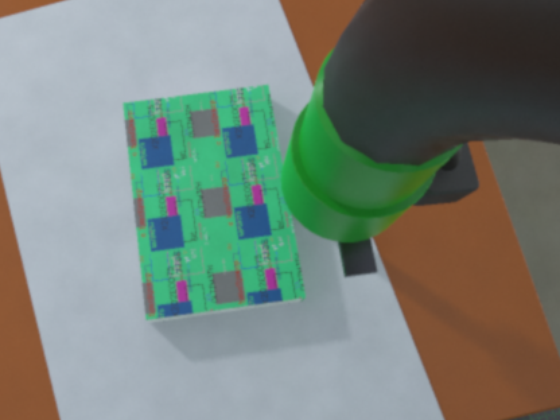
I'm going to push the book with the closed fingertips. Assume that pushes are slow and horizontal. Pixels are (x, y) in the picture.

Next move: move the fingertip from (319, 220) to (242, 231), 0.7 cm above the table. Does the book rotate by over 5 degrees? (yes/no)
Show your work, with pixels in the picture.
In the picture, it goes mostly left.
The center of mass is at (210, 200).
The push's line passes below the center of mass.
Pushing left, below the center of mass, turns it clockwise.
Answer: yes
